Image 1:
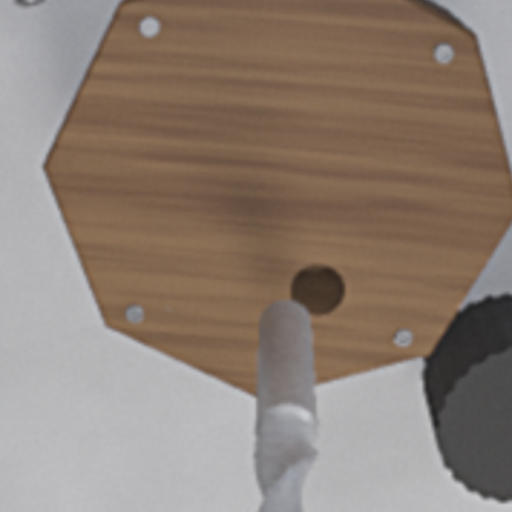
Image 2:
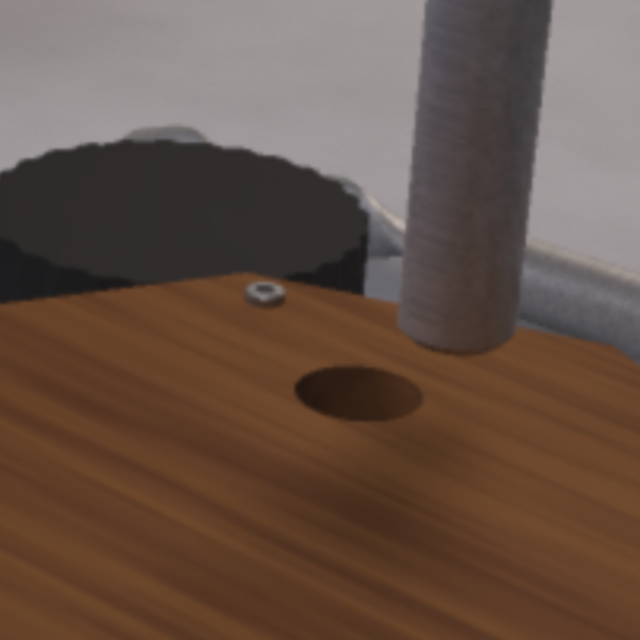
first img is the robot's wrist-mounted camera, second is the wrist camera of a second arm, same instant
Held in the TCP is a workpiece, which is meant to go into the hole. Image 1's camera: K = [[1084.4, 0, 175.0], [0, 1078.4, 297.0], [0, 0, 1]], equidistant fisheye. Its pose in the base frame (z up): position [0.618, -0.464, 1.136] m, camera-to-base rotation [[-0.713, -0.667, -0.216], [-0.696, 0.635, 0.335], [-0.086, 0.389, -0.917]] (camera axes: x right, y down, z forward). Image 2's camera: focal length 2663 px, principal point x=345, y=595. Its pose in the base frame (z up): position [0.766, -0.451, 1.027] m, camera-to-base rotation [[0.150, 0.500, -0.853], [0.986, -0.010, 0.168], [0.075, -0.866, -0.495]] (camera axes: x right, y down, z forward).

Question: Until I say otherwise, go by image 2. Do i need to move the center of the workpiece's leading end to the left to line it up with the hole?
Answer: yes

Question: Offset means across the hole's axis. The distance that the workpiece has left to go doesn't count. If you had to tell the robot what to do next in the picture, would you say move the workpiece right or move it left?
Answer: I'd say move it left.
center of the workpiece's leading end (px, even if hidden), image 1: x=285, y=321
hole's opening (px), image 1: x=317, y=290
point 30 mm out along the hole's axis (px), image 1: x=323, y=350
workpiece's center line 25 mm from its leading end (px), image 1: x=285, y=374
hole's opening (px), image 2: x=358, y=393
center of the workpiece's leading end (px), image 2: x=455, y=335
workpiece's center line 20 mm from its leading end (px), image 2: x=476, y=126
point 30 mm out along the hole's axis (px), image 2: x=385, y=80
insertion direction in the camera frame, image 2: [-0.08, 0.87, 0.49]
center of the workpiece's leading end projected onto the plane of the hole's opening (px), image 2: x=448, y=401
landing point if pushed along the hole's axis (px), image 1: x=284, y=309
